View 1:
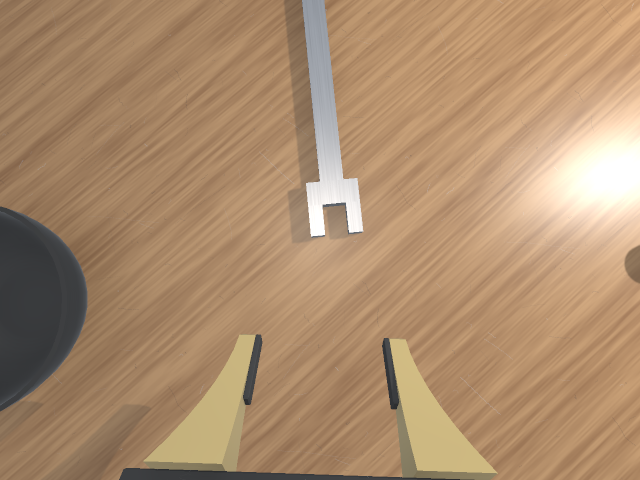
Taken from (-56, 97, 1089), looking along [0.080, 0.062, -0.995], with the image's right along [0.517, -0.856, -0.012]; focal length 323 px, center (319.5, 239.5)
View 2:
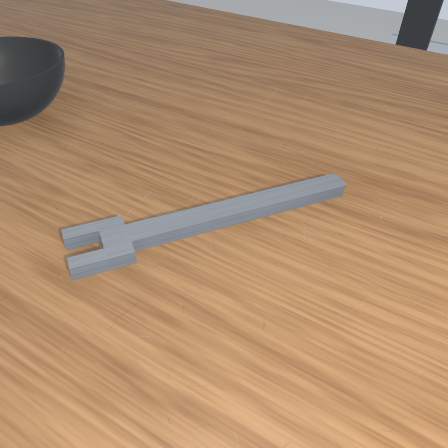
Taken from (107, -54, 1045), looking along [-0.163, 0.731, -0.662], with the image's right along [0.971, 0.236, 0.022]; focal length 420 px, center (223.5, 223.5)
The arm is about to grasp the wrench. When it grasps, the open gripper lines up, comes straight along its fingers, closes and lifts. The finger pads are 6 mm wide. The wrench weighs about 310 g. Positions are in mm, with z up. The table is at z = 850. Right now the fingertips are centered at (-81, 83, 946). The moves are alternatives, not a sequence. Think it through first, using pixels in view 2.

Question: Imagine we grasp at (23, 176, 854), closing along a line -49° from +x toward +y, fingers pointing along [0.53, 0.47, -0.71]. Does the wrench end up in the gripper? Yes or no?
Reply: Open fingertips: (168, 181) and (196, 220)
Their height above the table: 4 mm
Way in: a finger hits the wrench at (184, 218).
Answer: No

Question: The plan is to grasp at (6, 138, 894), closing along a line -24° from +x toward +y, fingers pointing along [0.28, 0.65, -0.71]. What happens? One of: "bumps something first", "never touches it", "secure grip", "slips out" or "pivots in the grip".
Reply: Open fingertips: (103, 164) and (163, 195)
Their height above the table: 44 mm
Way in: clear.
Between the pads: nothing. They close 45 mm to the side of it.
Answer: never touches it

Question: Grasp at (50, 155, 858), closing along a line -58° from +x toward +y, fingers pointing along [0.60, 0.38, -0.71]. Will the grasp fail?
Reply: Open fingertips: (198, 196) and (221, 244)
Their height above the table: 8 mm
Way in: clear.
The fingers overlap it by 6 mm from their tips.
Width at the pads: 17 mm
Once gripped, the pads press on it about 5° from head-on.
Weight: about 310 g
Center of mass: (205, 218)
The pads can hold that.
Answer: No

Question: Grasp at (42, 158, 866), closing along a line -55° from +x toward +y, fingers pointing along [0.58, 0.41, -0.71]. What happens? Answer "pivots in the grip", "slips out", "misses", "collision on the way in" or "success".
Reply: Open fingertips: (186, 184) and (211, 230)
Their height above the table: 16 mm
Way in: clear.
Between the pads: nothing. They close 5 mm short of it.
Answer: misses
